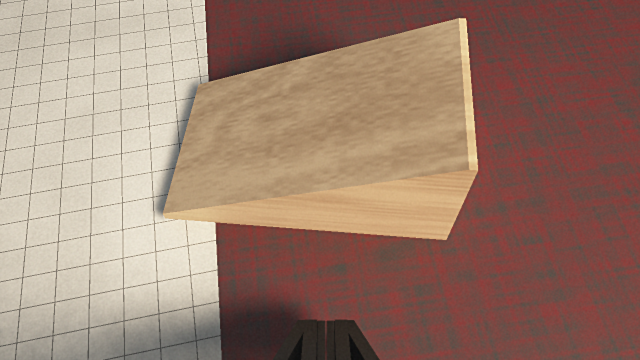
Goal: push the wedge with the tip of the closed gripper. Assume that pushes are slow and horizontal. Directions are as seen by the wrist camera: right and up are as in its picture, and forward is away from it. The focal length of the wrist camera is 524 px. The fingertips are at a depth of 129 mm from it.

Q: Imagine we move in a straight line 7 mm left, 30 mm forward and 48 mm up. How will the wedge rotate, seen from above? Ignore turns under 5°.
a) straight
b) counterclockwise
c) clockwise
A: c

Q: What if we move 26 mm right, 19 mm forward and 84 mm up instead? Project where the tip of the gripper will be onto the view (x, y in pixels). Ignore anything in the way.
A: [417, 22]

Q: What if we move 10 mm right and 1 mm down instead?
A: [367, 342]
